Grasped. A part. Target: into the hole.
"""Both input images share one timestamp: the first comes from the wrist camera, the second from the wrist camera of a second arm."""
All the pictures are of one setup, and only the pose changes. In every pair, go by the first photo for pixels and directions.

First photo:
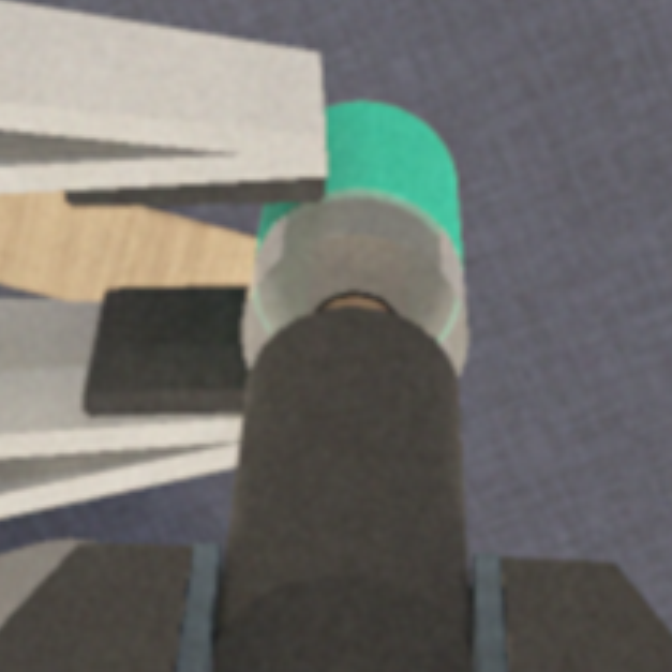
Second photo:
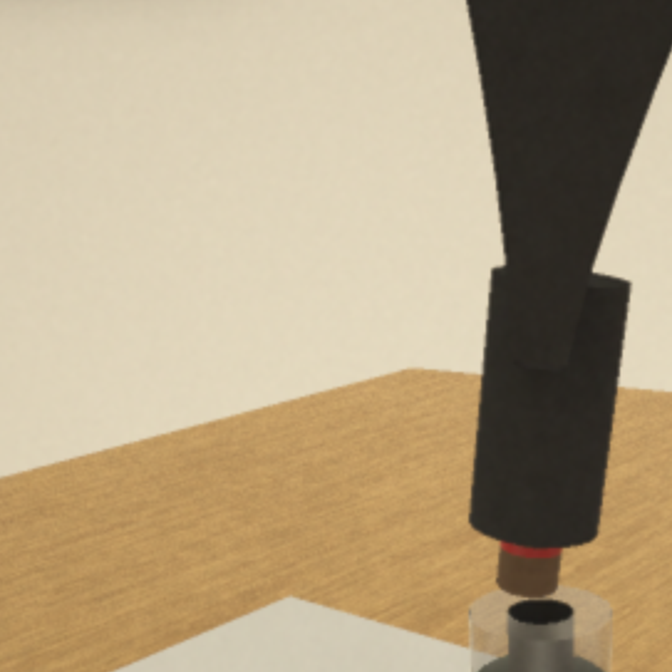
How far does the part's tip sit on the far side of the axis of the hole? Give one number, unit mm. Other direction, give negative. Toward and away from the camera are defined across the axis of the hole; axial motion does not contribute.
-1

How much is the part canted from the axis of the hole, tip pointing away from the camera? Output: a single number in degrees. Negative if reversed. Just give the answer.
-6

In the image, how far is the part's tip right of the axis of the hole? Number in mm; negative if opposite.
0

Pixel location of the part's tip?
(355, 337)

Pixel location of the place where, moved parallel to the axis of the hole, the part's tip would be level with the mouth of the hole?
(356, 319)

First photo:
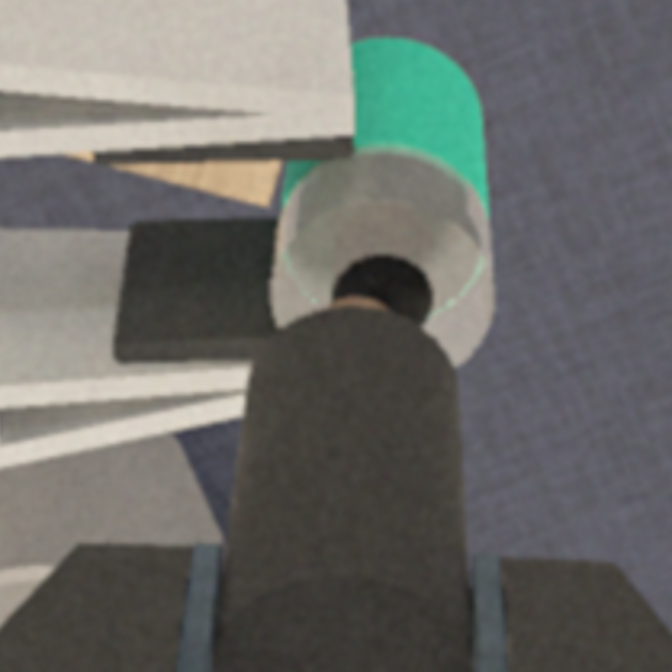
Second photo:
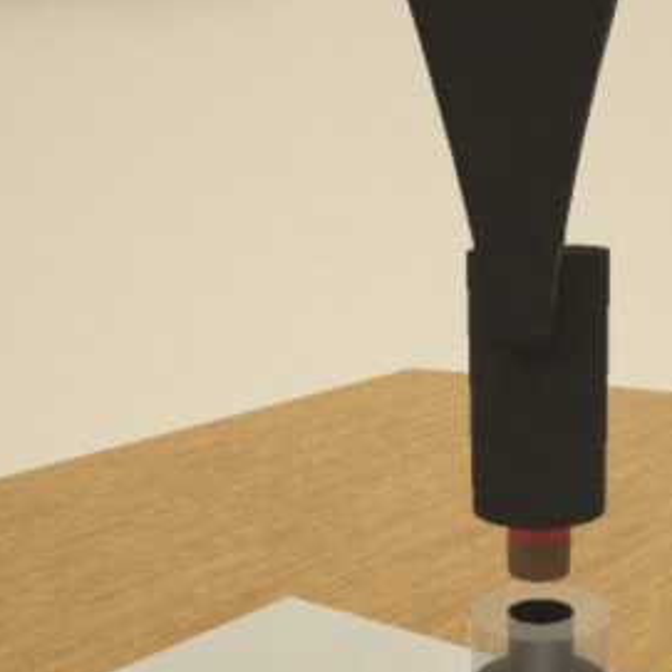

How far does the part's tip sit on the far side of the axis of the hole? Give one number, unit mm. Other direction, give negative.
0

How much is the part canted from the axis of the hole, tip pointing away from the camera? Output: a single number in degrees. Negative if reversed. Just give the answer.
0

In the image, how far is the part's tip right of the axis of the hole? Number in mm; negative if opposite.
-2

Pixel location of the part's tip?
(355, 337)

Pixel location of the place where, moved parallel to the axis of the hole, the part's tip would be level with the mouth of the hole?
(357, 296)

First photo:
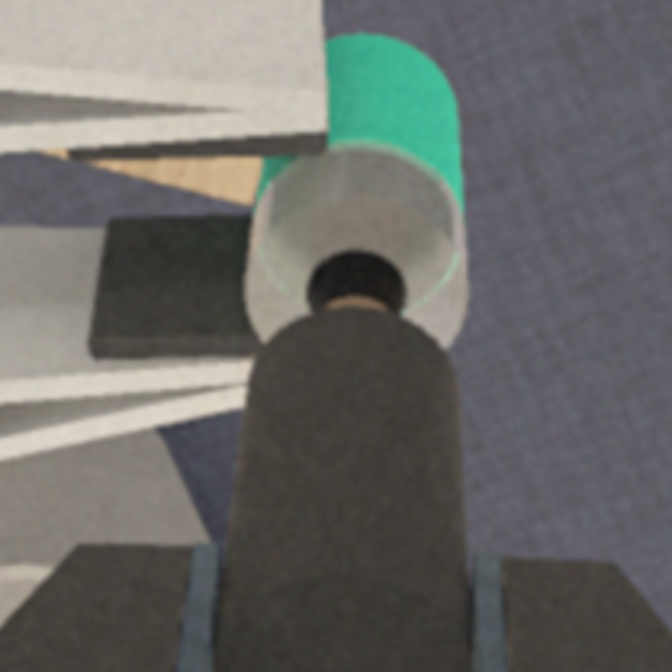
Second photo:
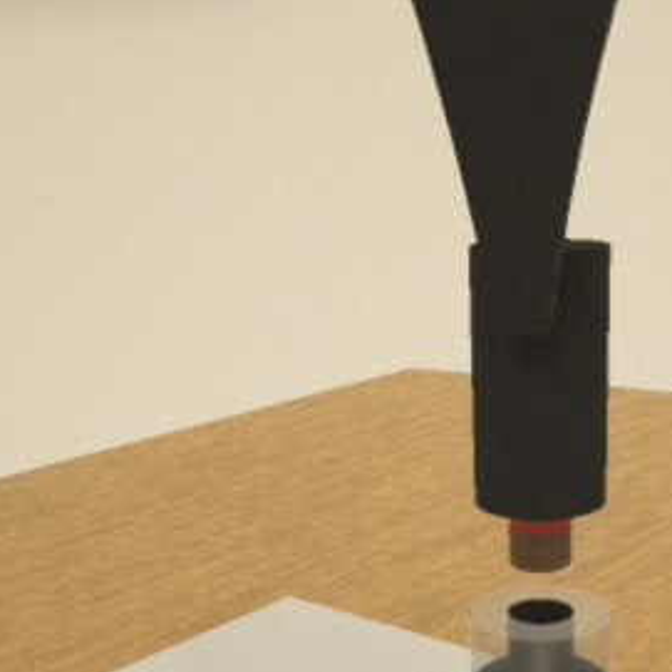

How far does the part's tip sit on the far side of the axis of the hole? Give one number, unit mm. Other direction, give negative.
0

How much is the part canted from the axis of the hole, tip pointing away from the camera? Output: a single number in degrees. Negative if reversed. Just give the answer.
0

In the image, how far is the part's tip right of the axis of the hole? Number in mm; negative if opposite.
0

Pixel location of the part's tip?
(355, 337)

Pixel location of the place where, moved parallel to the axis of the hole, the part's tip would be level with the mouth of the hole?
(356, 294)

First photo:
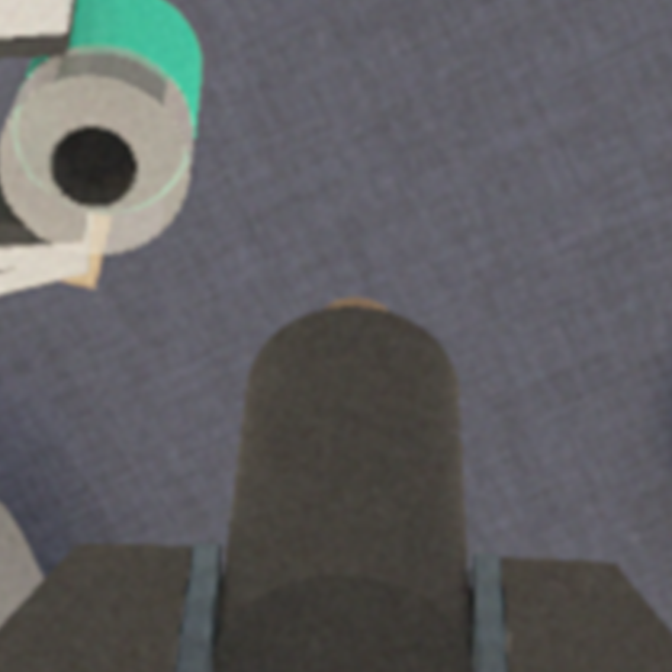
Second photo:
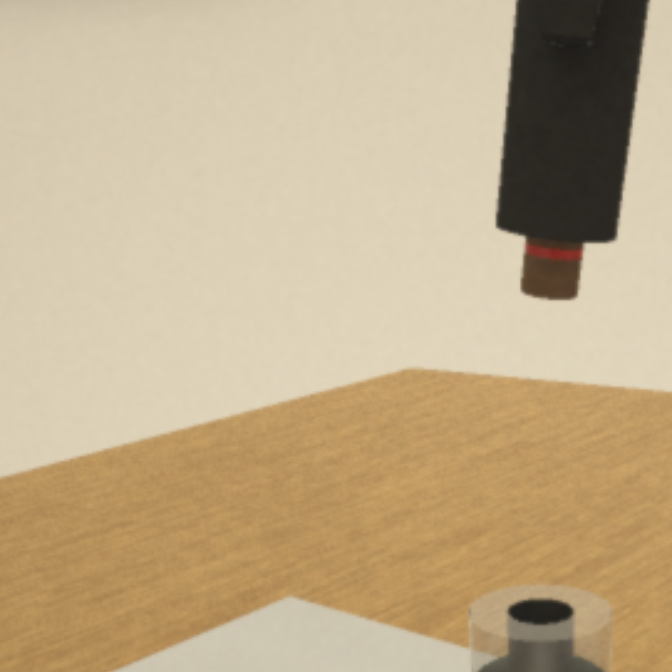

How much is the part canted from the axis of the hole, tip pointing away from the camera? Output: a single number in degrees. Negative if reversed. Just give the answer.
-7

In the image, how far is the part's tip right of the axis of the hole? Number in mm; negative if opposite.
17

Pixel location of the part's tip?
(355, 337)

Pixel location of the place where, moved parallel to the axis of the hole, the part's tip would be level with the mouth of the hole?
(340, 173)

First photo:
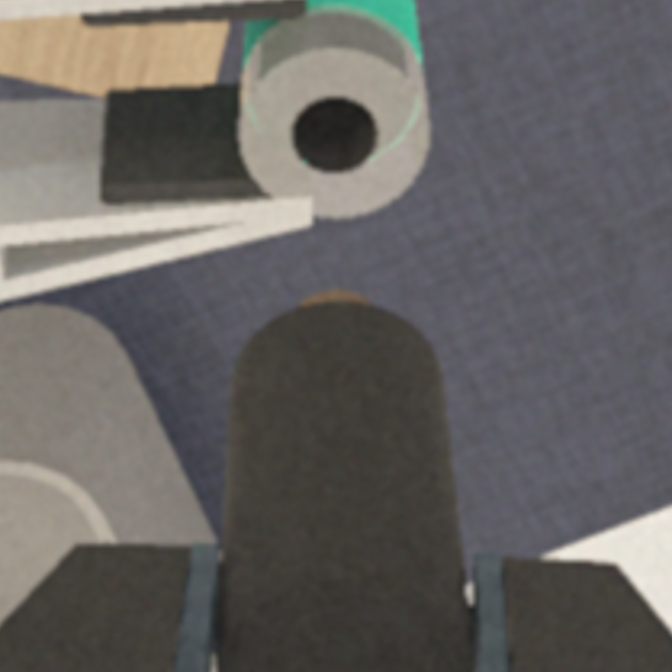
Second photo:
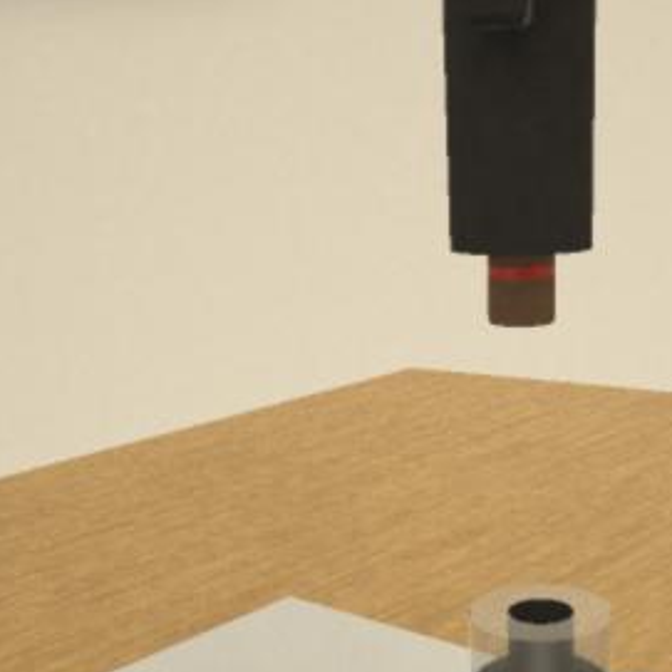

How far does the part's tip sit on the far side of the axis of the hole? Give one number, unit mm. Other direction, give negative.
-2

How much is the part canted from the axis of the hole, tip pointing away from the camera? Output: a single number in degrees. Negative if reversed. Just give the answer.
0

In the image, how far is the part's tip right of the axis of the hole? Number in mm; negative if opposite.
0

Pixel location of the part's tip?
(335, 329)

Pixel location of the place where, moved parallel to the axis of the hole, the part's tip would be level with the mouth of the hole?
(329, 116)

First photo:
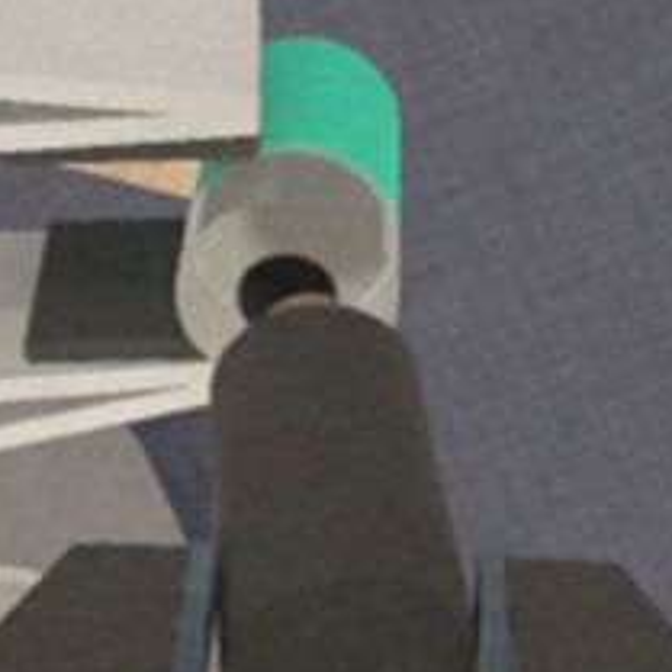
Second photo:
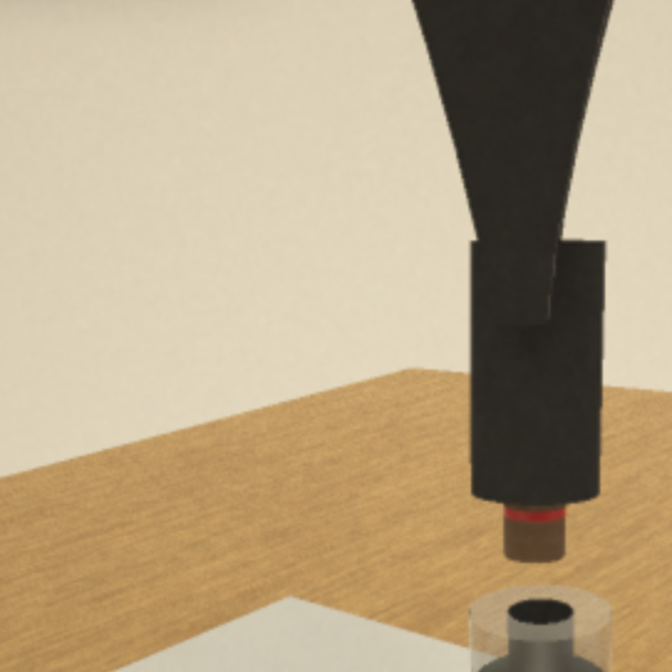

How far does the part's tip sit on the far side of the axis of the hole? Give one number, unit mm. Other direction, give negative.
-1

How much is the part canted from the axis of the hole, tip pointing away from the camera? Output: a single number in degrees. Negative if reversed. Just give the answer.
0

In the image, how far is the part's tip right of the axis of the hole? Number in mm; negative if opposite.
1

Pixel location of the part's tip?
(308, 333)

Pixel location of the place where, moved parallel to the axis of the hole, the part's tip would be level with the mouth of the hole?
(311, 289)
